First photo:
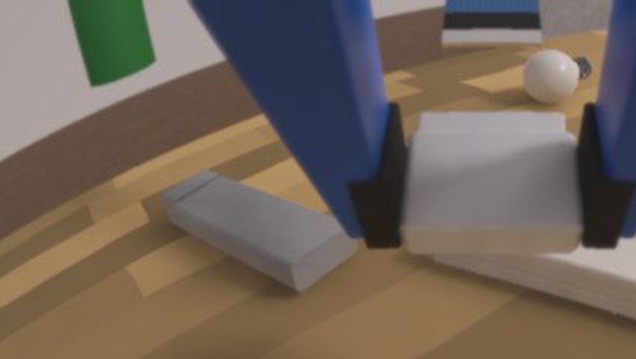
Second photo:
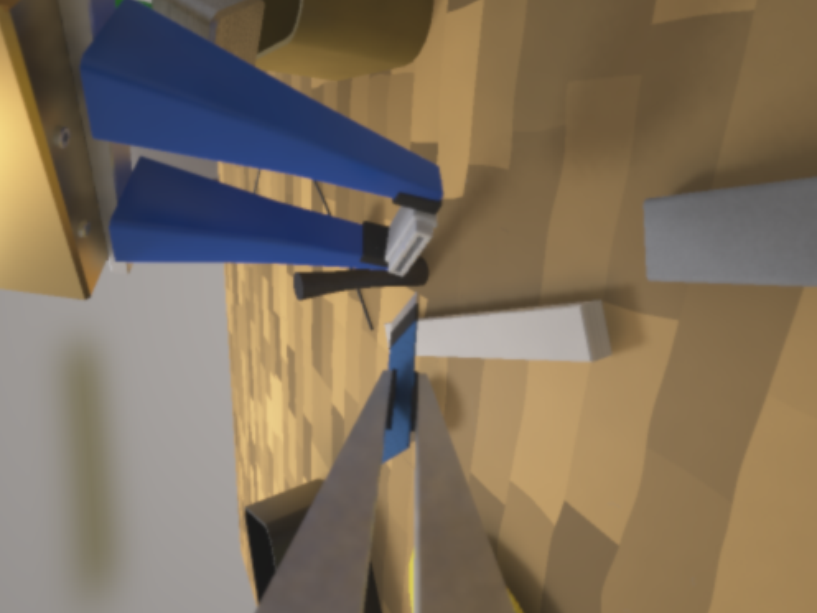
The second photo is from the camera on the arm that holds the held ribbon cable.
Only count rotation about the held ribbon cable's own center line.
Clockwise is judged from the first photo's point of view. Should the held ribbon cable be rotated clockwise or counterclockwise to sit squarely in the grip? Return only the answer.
Clockwise
